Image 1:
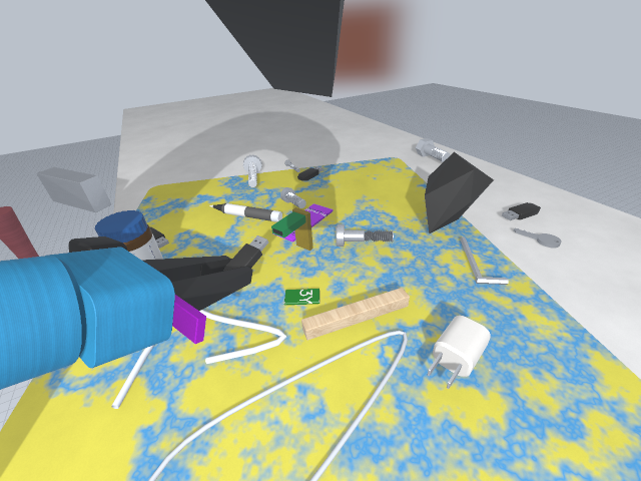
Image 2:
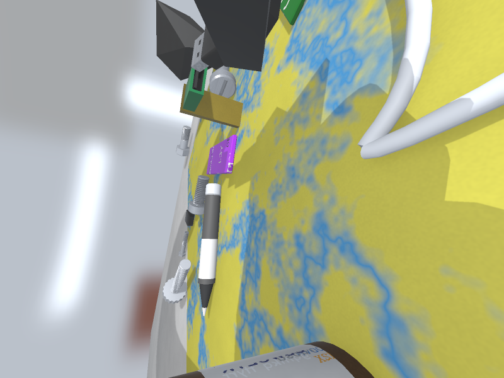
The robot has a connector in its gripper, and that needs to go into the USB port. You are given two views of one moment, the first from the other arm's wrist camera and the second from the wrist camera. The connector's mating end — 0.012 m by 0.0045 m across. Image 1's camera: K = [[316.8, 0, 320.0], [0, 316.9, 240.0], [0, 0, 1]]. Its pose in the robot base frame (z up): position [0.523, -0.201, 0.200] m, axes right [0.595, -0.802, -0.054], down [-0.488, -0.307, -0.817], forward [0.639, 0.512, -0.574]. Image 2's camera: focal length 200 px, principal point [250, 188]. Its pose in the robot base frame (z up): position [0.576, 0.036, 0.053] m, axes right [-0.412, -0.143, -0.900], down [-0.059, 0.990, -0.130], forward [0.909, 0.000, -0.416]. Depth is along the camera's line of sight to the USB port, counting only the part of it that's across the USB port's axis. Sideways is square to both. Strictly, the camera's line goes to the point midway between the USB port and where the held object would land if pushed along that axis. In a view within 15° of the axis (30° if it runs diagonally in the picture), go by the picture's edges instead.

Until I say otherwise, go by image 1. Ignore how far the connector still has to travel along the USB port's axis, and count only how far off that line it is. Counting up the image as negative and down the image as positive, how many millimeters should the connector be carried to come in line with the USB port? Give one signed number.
+2.6 mm
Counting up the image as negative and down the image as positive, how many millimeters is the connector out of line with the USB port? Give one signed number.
-2.6 mm
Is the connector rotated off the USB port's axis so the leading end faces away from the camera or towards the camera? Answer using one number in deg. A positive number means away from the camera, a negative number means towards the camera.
-12.3
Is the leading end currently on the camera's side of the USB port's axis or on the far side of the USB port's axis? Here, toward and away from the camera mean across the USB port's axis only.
camera's side
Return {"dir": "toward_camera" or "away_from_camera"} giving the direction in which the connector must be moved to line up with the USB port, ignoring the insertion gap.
{"dir": "away_from_camera"}
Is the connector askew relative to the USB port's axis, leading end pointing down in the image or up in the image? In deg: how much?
13.9° up
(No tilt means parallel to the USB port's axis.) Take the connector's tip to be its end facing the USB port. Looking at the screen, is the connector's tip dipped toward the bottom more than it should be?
No
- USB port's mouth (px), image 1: [277, 232]
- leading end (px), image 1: [263, 238]
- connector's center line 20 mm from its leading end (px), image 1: [248, 255]
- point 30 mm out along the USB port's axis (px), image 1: [254, 248]
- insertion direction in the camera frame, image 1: [0.59, -0.49, 0.64]
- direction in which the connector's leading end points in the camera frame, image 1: [0.55, -0.72, 0.42]
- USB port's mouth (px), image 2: [198, 78]
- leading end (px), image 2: [197, 56]
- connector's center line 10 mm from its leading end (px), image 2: [209, 47]
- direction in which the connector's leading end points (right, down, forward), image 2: [-0.68, -0.10, 0.73]
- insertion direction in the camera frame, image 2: [-0.41, -0.06, 0.91]
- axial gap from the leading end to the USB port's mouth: 18.5 mm
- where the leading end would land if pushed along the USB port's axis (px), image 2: [191, 75]
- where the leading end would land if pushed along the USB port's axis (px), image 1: [277, 228]
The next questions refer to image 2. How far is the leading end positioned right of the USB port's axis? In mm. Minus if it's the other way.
-3.8
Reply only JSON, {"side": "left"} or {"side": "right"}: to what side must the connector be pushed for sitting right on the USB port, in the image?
{"side": "right"}
